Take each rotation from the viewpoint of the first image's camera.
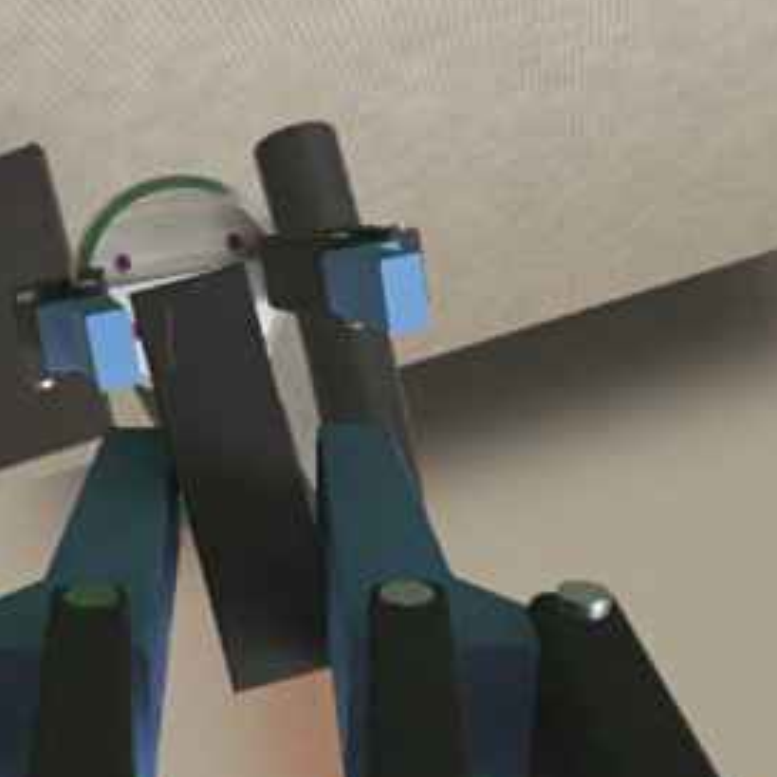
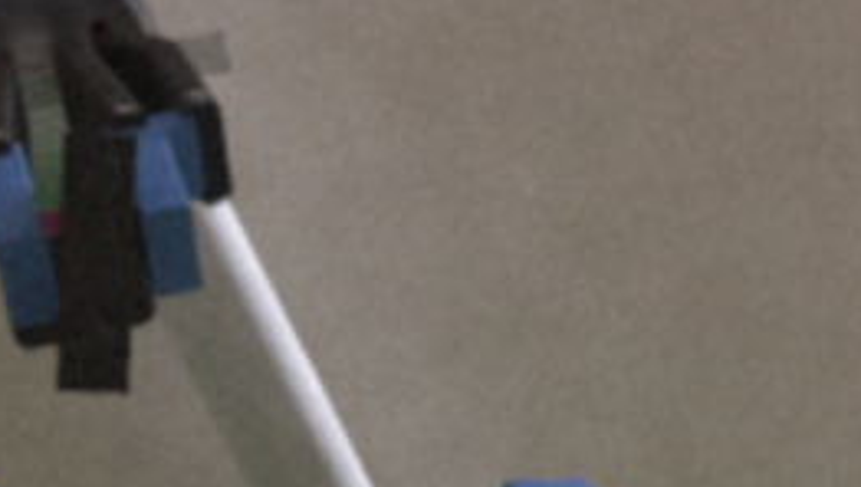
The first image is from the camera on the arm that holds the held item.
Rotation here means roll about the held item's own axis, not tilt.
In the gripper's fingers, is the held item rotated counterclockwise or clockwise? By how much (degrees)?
14° counterclockwise

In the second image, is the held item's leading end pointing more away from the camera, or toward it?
Toward

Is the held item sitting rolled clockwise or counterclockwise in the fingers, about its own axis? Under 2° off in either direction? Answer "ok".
Counterclockwise
